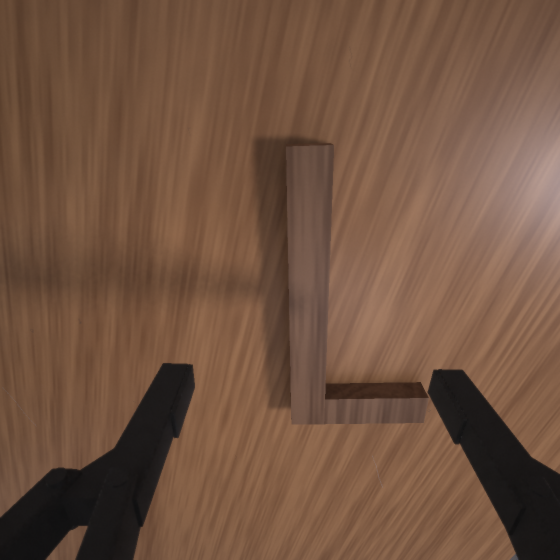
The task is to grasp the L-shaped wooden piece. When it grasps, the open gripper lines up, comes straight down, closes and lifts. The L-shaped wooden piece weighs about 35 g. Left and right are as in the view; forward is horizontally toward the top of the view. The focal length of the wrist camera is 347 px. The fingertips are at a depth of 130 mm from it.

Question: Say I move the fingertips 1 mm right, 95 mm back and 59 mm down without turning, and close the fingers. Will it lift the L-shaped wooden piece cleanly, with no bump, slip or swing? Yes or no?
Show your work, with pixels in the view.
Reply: Open fingertips: [232, 429] and [369, 432]
Their height above the table: 6 mm
Way in: clear.
Between the pads: nothing. They close 8 mm to the side of it.
Answer: No
